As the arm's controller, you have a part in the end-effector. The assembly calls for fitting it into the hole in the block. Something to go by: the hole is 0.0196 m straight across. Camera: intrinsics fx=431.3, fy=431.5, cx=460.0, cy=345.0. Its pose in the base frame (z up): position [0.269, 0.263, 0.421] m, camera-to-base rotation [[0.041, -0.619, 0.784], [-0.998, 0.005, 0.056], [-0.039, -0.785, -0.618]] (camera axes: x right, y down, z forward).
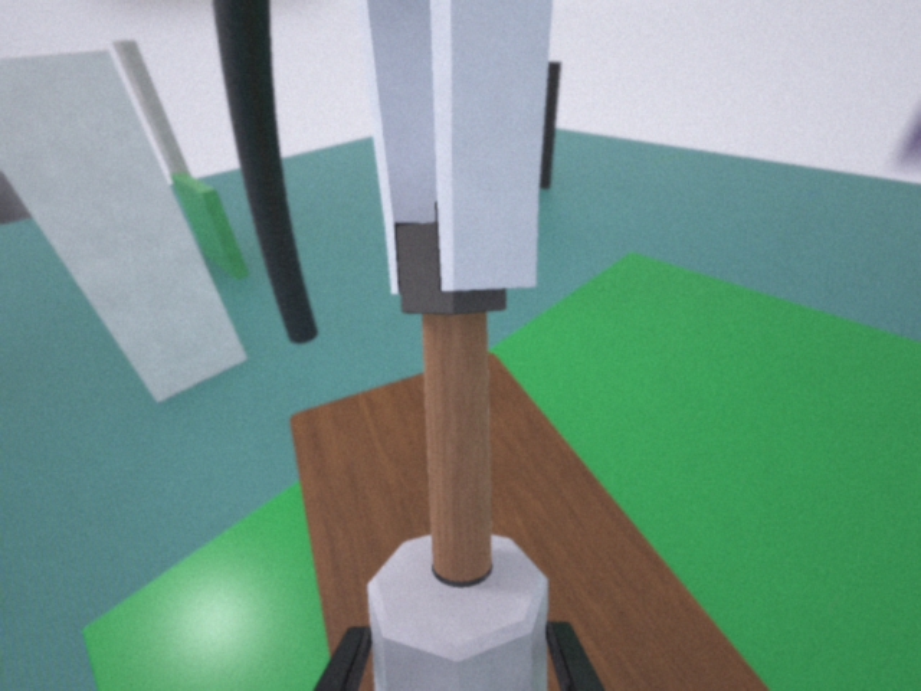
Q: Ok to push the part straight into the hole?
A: Yes. It's lined up and straight, so push it straight in.
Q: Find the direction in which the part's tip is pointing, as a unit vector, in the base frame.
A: [-0.48, -0.01, -0.88]
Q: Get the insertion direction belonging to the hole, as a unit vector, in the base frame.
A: [-0.48, -0.01, -0.88]
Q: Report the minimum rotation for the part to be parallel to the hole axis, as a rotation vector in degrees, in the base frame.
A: [0, 0, 0]
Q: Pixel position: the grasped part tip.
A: [462, 560]
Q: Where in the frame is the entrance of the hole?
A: [462, 565]
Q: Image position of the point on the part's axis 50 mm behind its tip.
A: [457, 409]
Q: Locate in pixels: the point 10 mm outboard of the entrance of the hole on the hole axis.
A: [461, 537]
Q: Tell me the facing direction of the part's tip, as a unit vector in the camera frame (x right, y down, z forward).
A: [0.03, 0.99, 0.17]
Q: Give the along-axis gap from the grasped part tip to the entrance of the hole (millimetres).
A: 2 mm
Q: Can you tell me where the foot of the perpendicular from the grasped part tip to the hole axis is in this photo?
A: [462, 559]
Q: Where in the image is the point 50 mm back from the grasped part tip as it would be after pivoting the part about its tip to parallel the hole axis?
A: [457, 409]
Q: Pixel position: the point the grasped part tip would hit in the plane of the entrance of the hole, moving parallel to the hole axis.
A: [462, 566]
